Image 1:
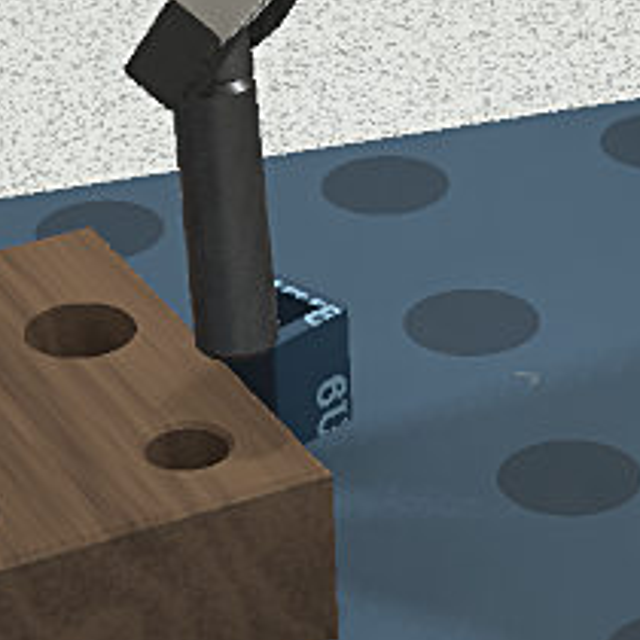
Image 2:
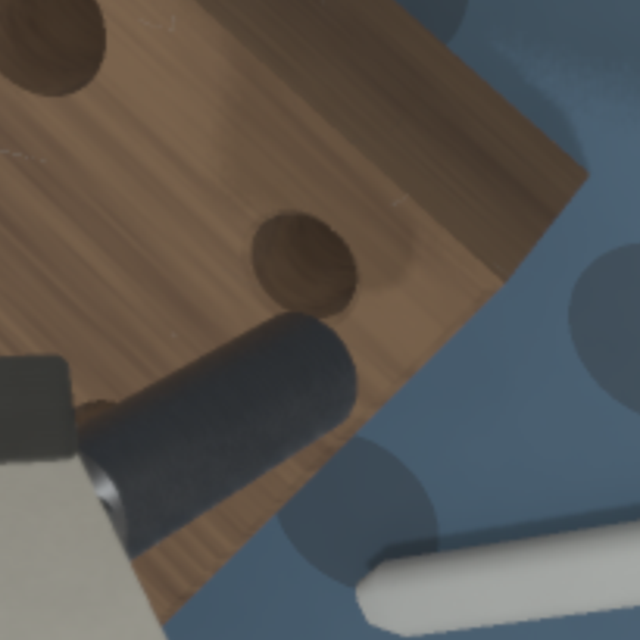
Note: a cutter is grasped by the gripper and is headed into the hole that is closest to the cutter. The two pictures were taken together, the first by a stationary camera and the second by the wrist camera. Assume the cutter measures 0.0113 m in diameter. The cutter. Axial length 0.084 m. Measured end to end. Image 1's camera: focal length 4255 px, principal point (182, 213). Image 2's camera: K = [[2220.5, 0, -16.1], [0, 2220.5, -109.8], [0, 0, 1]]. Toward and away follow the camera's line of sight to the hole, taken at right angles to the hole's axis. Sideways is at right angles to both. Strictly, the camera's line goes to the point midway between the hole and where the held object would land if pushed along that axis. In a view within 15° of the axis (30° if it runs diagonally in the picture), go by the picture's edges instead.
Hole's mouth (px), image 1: (186, 445)
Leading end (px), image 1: (238, 349)
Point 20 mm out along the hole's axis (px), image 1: (179, 316)
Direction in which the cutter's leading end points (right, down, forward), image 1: [0.09, 0.95, 0.30]
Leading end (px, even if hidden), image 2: (310, 368)
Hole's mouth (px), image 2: (299, 269)
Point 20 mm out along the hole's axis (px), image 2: (209, 363)
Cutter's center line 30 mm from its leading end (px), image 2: (117, 483)
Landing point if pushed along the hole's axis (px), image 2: (381, 286)
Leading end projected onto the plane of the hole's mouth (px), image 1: (243, 458)
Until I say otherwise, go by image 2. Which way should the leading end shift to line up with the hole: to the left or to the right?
Left
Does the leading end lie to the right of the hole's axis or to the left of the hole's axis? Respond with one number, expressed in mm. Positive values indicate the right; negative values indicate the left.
6.9
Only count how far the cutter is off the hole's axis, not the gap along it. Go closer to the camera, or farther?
Farther.
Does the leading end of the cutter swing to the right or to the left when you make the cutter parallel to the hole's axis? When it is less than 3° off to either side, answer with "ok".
Left
